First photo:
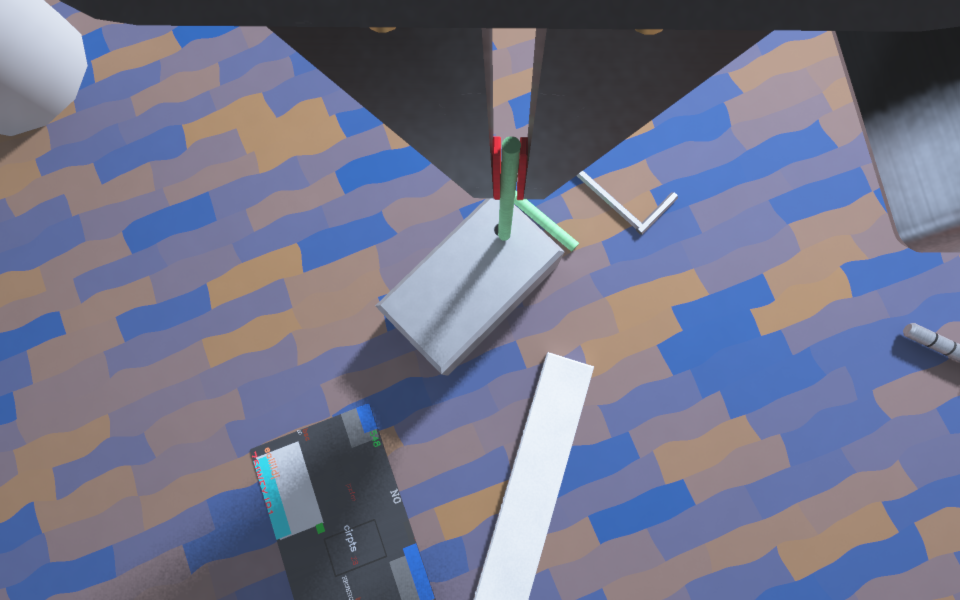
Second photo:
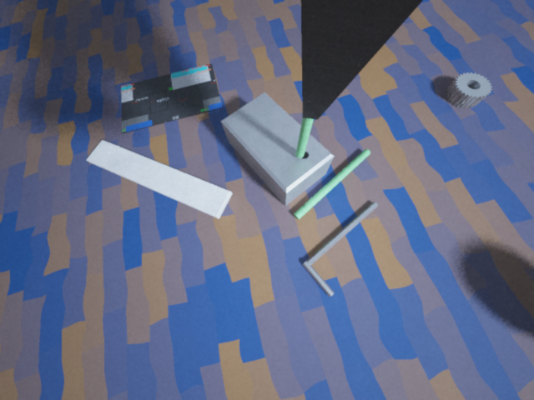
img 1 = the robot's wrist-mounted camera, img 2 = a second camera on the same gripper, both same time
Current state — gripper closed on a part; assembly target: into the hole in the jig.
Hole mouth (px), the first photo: (500, 229)
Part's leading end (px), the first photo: (504, 234)
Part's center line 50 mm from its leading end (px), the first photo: (508, 180)
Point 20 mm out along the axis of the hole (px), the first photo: (500, 213)
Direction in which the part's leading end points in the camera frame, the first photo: [0.02, 0.20, 0.98]
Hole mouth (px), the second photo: (304, 154)
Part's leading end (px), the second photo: (299, 154)
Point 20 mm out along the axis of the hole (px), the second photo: (308, 133)
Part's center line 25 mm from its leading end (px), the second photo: (306, 126)
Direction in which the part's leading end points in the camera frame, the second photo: [0.03, 0.31, 0.95]
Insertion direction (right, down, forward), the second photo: [0.06, 0.33, 0.94]
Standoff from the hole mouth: 2.4 mm
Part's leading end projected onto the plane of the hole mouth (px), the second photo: (299, 156)
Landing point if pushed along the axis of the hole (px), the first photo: (504, 236)
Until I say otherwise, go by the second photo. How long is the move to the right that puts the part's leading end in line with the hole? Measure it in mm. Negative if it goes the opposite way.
2.6
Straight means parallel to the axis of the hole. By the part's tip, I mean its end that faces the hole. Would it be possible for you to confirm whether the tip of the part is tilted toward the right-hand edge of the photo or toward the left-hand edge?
It is tilted toward the left-hand edge.
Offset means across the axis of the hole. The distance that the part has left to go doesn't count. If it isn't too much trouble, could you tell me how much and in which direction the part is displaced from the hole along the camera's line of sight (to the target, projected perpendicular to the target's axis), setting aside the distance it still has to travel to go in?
1.6 mm toward the camera
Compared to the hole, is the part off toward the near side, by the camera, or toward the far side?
Toward the near side, 1.6 mm.
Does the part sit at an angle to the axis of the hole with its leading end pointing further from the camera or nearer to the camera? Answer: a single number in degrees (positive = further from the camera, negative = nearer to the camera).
1
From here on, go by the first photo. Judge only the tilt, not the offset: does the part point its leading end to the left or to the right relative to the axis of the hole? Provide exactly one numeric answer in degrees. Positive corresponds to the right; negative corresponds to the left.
-1
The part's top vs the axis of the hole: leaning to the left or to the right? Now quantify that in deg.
Right, 1°
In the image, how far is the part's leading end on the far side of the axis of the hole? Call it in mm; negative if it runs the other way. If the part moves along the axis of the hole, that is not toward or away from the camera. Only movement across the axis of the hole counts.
-2.7
